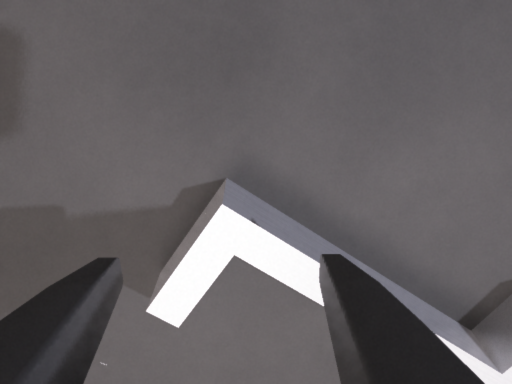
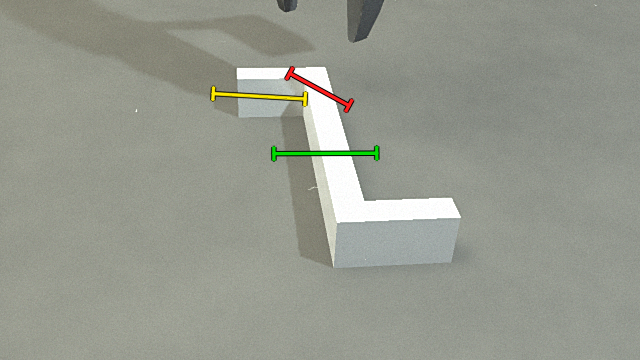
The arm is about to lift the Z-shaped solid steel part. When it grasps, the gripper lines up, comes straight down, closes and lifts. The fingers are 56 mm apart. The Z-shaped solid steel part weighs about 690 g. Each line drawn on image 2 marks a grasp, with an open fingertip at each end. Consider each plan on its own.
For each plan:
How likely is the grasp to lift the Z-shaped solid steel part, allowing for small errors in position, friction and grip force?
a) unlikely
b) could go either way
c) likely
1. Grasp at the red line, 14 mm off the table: a
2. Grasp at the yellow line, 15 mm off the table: a
